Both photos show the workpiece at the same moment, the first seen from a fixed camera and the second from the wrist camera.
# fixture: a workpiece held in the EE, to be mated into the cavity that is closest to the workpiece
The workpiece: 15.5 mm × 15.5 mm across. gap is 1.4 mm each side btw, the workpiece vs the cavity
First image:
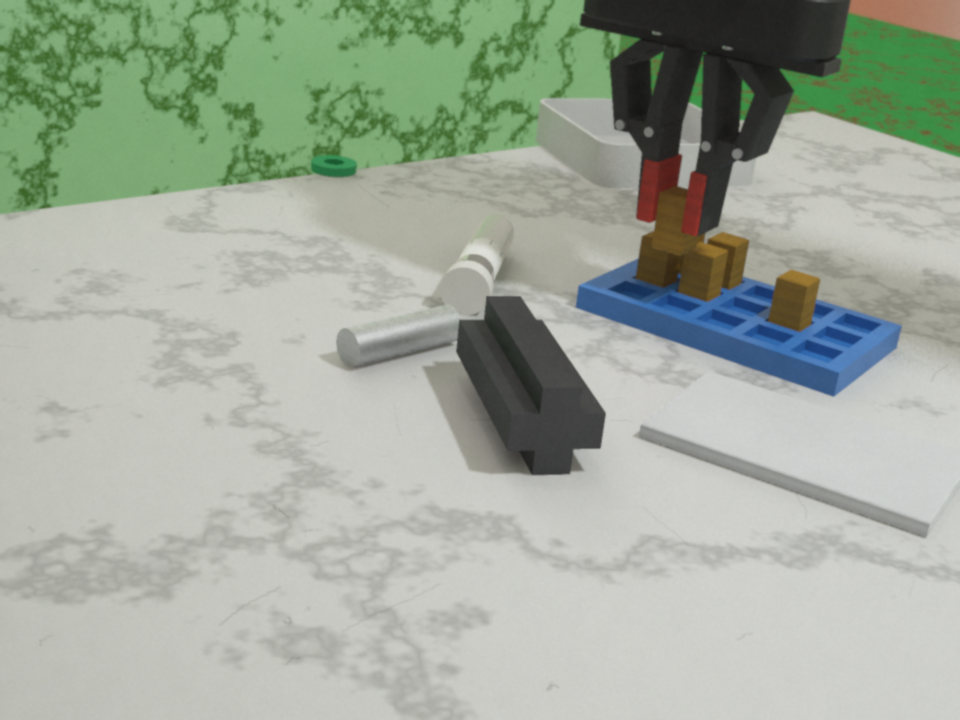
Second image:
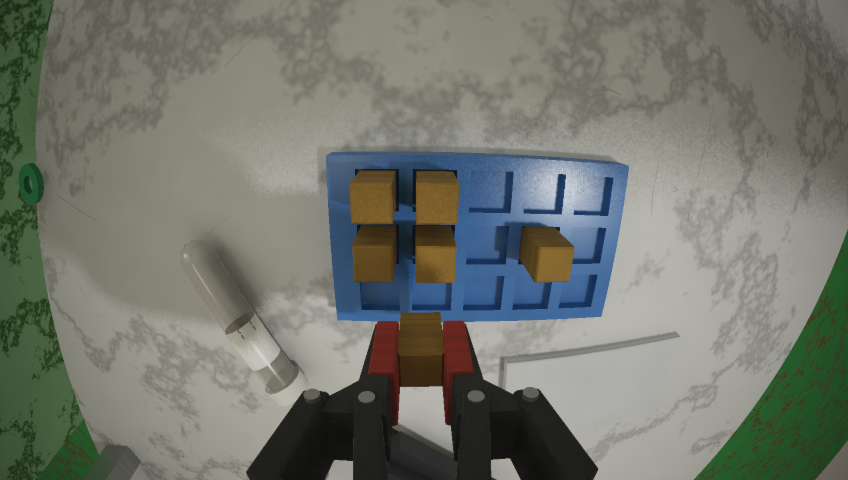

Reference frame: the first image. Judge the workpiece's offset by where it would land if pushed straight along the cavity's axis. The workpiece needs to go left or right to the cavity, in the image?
Right

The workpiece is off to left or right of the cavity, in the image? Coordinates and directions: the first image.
Left

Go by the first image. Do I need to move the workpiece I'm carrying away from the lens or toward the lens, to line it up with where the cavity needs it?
I need to move it toward the lens.

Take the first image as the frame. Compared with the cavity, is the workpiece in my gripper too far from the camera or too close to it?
It's too far from the camera.

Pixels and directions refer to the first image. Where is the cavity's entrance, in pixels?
[676, 304]

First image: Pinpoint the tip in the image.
[673, 248]

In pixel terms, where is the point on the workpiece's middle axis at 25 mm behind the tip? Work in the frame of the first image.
[681, 197]

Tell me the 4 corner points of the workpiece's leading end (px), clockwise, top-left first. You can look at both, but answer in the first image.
[653, 247], [667, 241], [693, 249], [680, 255]

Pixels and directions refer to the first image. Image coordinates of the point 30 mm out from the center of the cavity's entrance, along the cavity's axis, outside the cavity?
[686, 245]

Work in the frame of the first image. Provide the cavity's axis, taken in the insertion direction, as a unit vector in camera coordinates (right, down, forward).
[-0.10, 0.91, 0.41]

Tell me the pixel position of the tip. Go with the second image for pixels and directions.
[420, 327]

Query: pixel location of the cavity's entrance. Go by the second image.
[431, 293]

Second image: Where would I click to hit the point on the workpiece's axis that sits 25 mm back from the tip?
[421, 366]

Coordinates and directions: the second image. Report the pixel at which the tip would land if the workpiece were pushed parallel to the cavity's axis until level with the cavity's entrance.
[420, 295]

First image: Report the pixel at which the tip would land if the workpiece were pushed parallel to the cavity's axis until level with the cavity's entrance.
[664, 301]

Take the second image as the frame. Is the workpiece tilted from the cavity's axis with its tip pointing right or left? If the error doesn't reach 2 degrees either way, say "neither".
neither
